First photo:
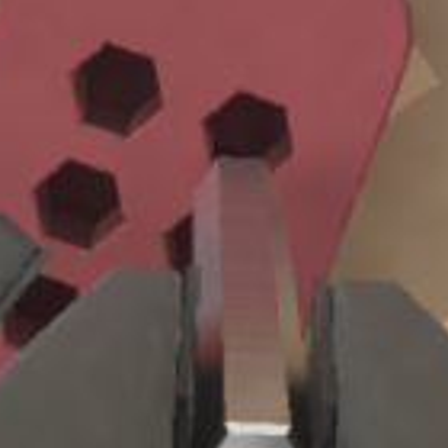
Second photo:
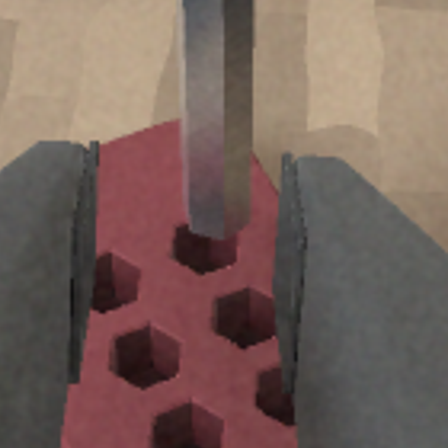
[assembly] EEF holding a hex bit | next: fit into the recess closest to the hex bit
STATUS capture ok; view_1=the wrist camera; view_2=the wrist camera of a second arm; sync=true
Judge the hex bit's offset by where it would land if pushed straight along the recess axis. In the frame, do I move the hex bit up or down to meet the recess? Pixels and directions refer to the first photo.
up

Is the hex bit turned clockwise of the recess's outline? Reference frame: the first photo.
No.

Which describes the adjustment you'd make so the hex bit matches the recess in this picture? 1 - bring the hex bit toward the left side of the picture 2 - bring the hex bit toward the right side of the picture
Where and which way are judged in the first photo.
2

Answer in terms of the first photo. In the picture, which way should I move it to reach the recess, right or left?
right

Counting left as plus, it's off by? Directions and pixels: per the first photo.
0.9 mm
